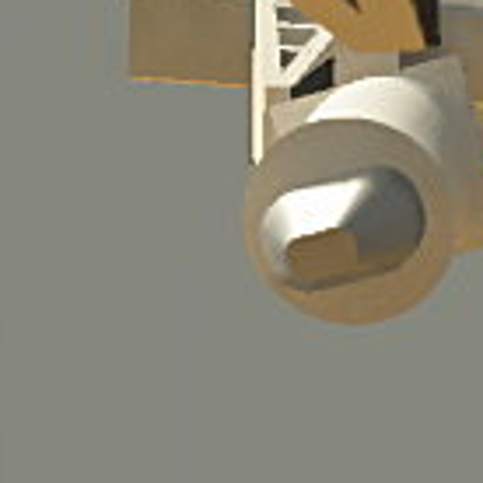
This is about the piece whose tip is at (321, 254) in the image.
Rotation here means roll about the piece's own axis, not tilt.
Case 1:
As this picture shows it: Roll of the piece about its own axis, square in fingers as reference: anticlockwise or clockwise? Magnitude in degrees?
19.8° anticlockwise
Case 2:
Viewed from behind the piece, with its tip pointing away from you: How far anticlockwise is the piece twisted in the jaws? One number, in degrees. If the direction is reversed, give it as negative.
-19.8
